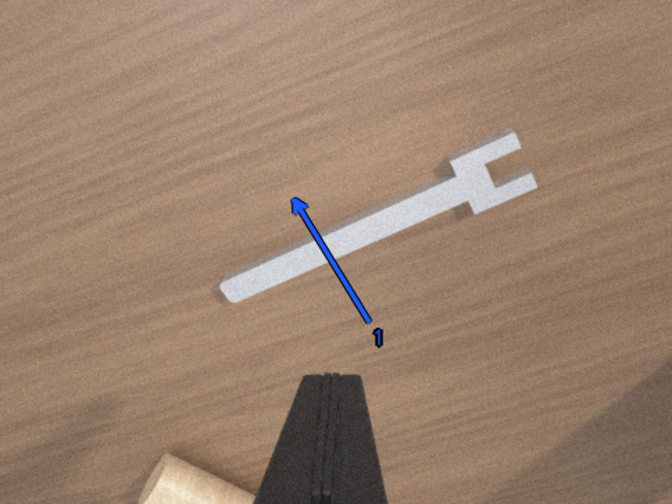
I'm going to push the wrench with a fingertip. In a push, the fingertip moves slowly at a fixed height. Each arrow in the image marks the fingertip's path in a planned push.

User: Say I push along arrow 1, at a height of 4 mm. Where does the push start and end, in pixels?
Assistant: From (368, 320) to (294, 200)

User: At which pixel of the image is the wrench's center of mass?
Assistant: (380, 221)

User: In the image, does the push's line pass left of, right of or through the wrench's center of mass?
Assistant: Left of it

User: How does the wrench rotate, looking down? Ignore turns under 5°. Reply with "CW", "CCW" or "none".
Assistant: CW
